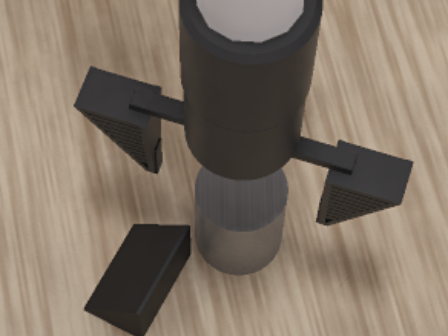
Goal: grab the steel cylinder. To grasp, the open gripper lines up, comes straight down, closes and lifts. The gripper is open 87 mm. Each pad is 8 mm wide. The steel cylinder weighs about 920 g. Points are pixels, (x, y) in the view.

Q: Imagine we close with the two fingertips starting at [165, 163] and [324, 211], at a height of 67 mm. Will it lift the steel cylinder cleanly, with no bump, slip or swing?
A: No.
